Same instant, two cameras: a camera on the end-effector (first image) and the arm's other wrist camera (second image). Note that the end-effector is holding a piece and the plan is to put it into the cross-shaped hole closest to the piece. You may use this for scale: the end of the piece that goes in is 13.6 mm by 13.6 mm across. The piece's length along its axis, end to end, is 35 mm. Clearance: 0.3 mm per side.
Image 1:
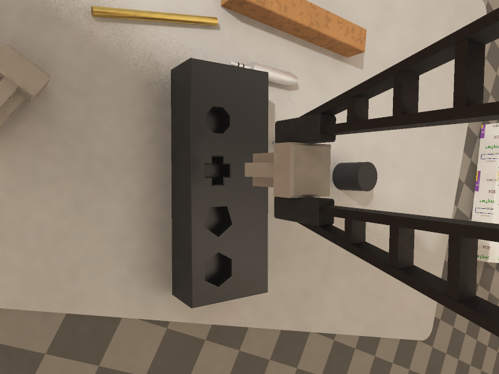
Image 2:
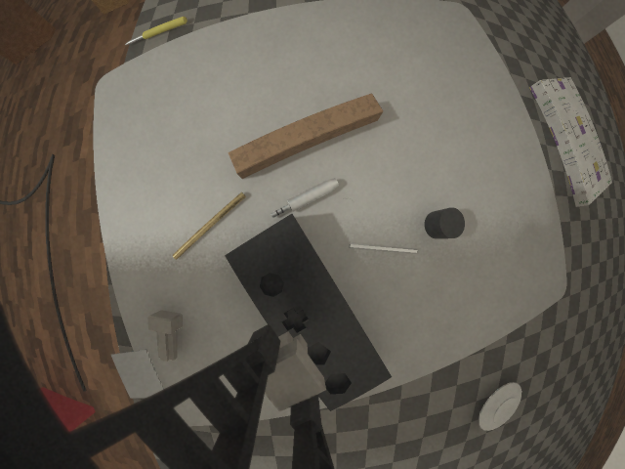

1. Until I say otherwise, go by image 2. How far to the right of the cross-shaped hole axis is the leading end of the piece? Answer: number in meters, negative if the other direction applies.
-0.0007
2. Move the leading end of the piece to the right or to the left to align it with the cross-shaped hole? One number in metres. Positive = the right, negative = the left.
0.0007
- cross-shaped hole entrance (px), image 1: (218, 170)
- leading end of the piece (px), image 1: (257, 169)
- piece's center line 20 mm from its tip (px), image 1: (286, 170)
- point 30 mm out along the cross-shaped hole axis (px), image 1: (250, 169)
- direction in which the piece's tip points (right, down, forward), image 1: [-0.55, -0.04, 0.84]
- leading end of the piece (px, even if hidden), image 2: (291, 345)
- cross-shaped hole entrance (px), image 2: (294, 321)
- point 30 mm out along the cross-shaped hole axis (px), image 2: (293, 339)
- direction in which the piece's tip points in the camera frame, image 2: [0.00, 0.00, 1.00]
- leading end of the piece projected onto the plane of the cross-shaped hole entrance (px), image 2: (293, 322)
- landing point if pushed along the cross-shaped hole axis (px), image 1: (216, 170)
